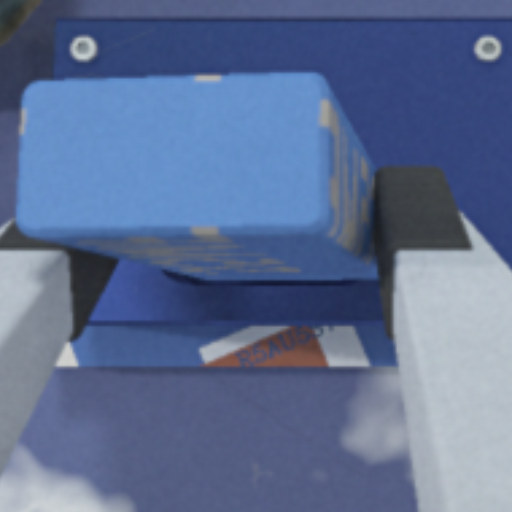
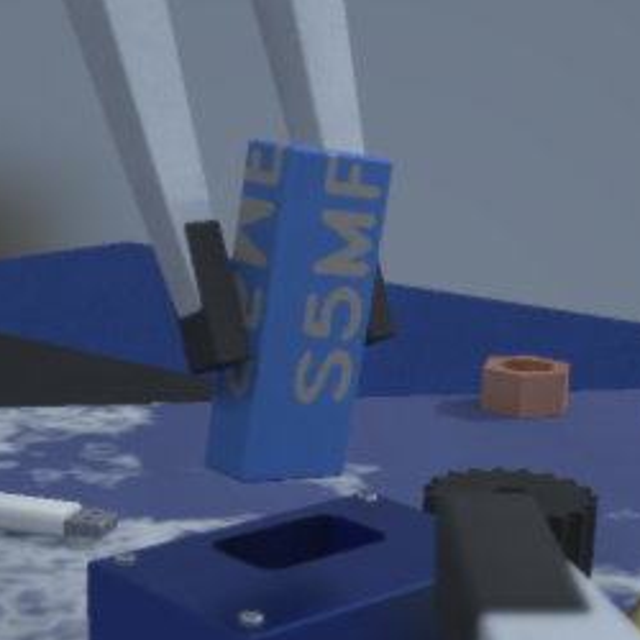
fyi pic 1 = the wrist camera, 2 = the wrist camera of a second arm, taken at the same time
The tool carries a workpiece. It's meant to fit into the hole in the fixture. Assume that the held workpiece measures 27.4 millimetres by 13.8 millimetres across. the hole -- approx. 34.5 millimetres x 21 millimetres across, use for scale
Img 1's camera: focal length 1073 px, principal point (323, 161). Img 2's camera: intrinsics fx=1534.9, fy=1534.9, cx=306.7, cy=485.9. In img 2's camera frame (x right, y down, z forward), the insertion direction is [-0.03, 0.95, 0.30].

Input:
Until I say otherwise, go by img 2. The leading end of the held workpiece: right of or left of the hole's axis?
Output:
left
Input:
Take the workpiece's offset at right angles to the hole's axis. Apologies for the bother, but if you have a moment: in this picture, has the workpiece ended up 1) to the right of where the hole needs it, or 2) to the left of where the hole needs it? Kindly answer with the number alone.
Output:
2
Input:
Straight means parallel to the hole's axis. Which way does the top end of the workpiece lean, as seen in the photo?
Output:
Right
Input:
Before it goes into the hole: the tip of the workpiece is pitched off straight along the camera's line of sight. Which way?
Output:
Toward the lens
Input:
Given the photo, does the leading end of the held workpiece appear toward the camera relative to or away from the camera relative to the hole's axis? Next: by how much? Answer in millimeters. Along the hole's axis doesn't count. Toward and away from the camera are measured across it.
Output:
0.6 mm toward
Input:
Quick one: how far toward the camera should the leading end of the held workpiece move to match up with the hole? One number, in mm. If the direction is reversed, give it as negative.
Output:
-0.6
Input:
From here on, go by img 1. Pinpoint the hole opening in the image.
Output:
(266, 218)
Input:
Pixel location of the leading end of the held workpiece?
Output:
(293, 231)
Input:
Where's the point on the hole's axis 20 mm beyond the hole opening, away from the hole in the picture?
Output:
(258, 205)
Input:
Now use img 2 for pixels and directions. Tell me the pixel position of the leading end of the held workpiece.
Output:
(274, 471)
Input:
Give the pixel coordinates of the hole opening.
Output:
(300, 540)
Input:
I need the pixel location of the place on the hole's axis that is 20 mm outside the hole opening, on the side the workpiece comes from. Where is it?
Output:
(302, 447)
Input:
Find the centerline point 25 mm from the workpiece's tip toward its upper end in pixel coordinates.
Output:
(292, 350)
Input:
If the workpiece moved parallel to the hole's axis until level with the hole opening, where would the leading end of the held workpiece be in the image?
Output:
(272, 541)
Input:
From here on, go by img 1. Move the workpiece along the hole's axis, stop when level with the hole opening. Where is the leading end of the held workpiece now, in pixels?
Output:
(295, 238)
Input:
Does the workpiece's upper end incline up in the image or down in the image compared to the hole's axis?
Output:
up
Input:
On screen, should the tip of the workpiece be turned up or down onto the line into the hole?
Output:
up
